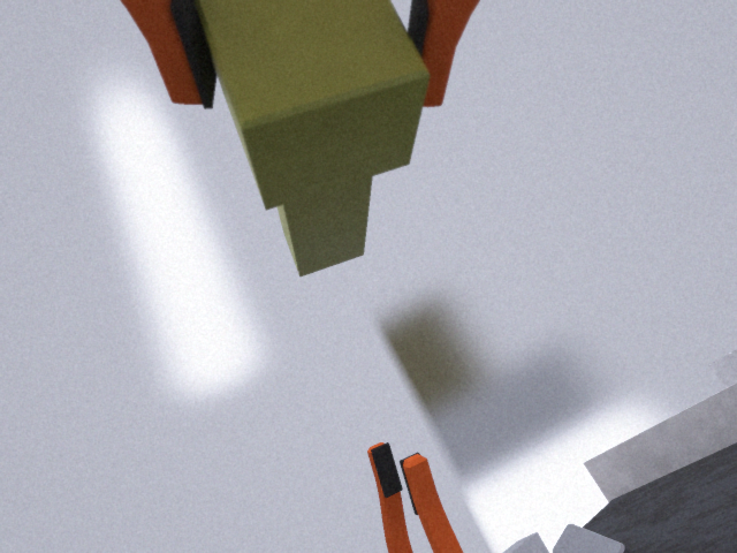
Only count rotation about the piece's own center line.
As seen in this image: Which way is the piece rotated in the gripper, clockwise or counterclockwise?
Counterclockwise
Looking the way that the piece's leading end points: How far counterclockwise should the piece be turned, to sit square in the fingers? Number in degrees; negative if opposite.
-20
